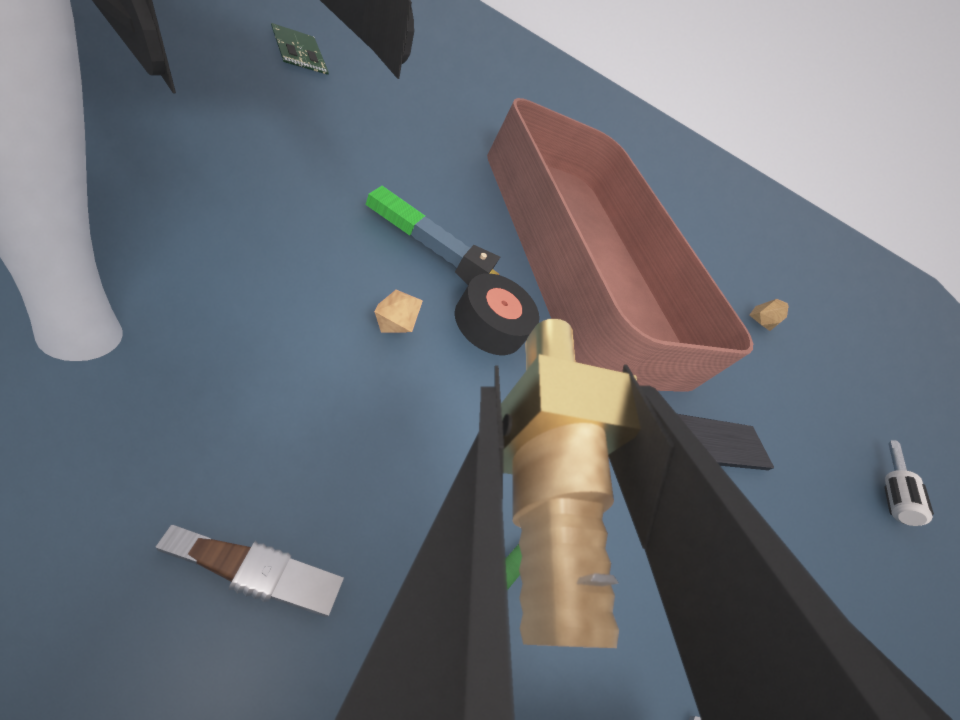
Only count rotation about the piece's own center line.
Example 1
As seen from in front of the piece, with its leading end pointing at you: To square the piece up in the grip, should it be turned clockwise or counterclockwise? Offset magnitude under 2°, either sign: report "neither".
clockwise
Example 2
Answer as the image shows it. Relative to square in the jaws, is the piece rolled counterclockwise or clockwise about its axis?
clockwise
